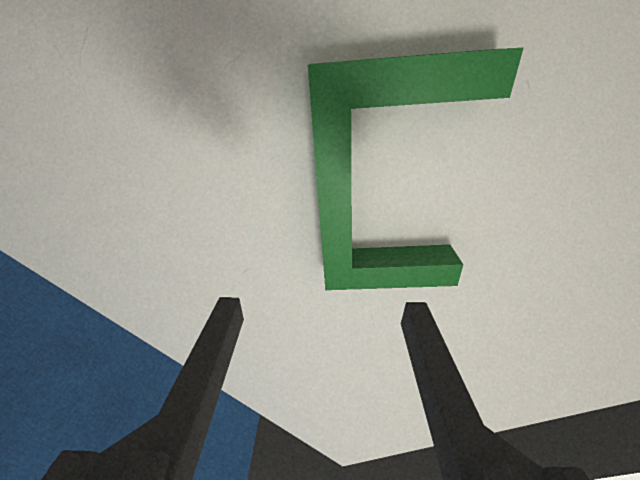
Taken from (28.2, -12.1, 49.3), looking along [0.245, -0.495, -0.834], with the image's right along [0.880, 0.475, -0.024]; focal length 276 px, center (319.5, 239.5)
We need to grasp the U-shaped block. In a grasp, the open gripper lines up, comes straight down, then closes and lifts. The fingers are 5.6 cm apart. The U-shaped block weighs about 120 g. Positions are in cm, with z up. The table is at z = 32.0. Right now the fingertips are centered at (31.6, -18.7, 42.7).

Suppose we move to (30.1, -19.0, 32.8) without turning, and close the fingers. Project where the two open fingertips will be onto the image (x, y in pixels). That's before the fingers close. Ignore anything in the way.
(256, 187) and (344, 189)

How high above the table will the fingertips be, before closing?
0.8 cm

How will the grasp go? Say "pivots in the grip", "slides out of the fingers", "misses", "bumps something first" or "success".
bumps something first
